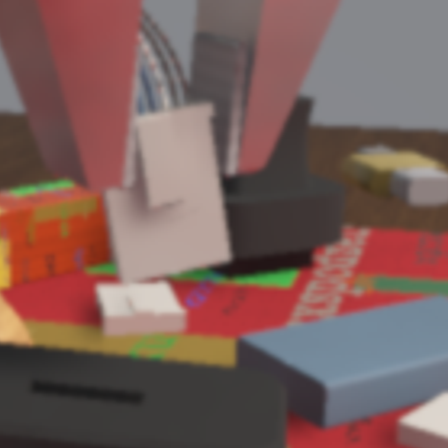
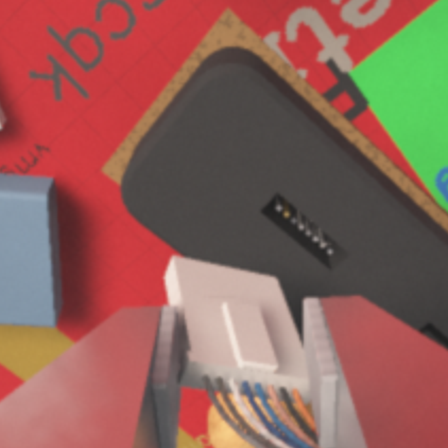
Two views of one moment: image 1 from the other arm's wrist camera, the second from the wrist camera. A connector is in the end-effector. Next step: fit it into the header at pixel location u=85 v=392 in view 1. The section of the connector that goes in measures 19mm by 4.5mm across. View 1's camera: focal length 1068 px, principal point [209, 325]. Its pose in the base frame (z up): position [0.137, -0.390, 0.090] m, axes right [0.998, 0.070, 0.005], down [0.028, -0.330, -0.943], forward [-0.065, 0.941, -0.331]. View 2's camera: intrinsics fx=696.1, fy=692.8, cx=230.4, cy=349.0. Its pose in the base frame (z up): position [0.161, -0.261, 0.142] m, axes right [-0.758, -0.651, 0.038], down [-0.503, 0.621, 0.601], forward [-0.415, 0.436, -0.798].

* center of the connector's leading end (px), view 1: [174, 270]
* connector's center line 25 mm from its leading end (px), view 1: [149, 125]
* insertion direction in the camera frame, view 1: [-0.09, 0.94, 0.34]
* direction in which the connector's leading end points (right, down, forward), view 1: [0.15, 0.93, 0.34]
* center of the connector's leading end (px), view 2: [221, 276]
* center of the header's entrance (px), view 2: [305, 233]
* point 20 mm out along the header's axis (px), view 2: [312, 281]
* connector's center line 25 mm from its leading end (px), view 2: [248, 375]
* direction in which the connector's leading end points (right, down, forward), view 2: [-0.17, -0.65, 0.74]
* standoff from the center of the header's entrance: 20 mm
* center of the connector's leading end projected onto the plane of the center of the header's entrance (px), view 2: [225, 228]
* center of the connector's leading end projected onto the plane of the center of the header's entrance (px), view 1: [165, 378]
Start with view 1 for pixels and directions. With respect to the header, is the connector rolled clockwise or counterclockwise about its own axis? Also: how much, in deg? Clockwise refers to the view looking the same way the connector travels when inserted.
counterclockwise, 21°
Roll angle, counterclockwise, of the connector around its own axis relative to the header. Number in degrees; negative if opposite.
+21
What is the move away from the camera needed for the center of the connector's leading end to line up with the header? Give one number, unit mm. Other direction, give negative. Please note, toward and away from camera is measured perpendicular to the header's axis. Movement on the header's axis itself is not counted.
-8
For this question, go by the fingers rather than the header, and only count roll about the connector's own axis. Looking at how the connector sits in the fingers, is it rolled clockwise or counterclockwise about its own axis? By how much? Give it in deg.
clockwise, 23°
